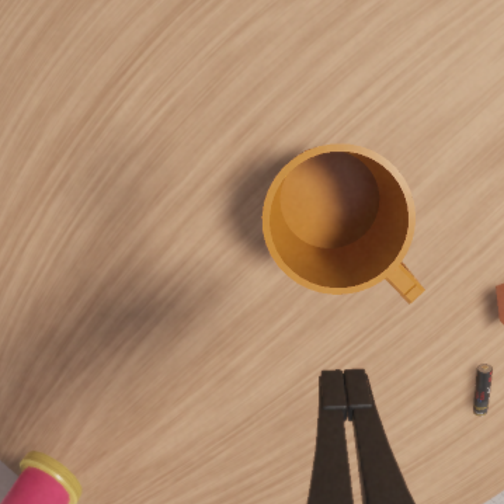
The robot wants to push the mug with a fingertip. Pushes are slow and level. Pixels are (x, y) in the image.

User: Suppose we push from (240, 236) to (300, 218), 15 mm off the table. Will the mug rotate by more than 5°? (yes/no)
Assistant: no
